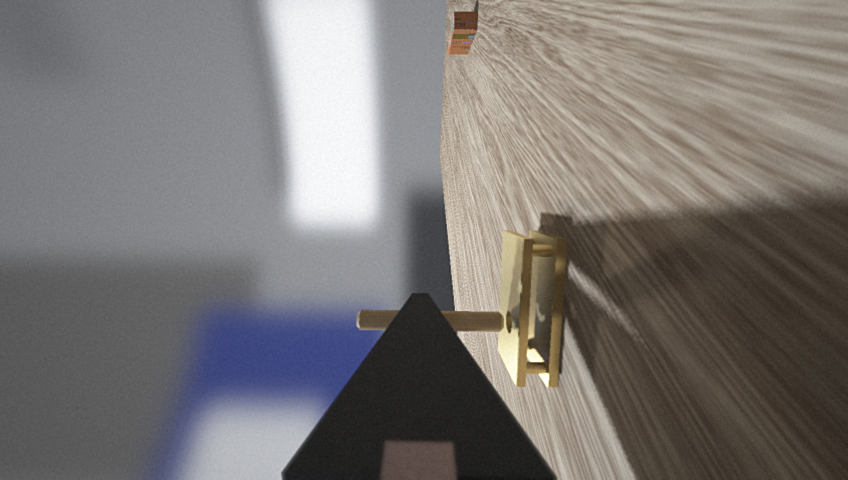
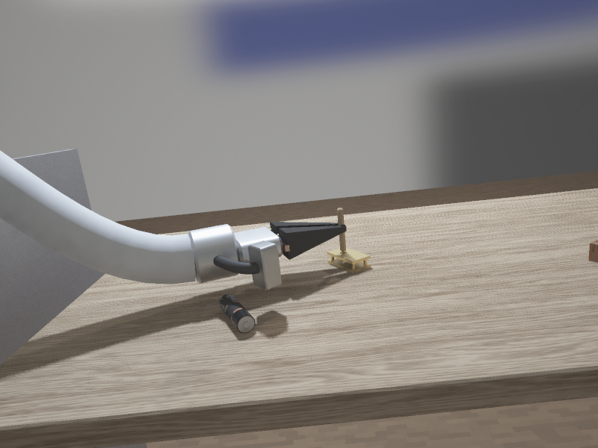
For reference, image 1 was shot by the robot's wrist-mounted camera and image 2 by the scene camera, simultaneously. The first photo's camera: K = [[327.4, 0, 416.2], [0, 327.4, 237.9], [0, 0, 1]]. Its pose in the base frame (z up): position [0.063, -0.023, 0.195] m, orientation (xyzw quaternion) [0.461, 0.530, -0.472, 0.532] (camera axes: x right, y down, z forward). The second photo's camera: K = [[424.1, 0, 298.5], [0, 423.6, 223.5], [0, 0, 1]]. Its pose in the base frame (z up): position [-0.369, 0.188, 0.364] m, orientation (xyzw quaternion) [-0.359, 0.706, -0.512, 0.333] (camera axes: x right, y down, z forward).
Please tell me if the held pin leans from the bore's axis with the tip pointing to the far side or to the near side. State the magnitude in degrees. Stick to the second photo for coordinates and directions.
0 deg
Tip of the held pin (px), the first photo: [502, 321]
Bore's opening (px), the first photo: [508, 322]
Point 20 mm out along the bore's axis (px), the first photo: [464, 321]
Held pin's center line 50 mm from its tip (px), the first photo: [391, 320]
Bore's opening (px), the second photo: [343, 252]
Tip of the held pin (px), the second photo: [343, 250]
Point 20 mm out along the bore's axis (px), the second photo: [342, 239]
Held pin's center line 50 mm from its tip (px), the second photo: [340, 218]
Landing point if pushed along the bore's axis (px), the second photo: [343, 252]
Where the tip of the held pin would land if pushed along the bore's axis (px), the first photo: [508, 321]
